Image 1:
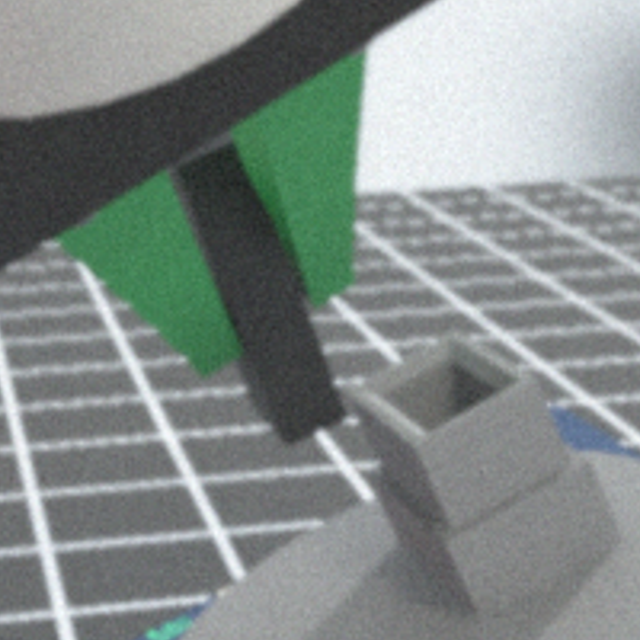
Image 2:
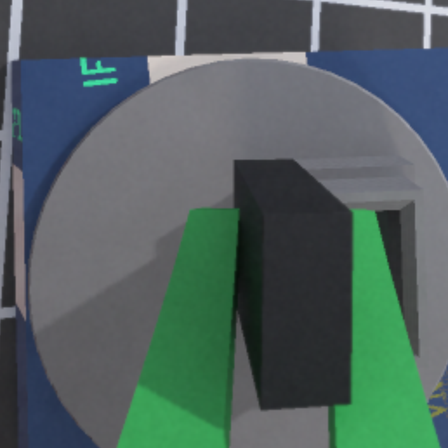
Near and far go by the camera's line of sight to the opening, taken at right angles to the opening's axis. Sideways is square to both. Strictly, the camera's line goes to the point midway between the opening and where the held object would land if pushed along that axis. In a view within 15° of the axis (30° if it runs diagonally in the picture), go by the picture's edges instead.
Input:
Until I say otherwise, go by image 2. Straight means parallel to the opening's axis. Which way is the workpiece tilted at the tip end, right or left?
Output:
Left
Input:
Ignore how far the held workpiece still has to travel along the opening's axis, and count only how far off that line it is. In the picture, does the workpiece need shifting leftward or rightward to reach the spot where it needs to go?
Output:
It needs shifting rightward.
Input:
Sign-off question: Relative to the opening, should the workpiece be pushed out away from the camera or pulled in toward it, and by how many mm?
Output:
Out away from the camera, 17 mm
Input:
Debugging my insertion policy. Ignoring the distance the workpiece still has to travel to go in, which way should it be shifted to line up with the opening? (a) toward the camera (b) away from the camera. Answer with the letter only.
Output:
b
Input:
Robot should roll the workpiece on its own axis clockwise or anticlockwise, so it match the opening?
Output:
anticlockwise
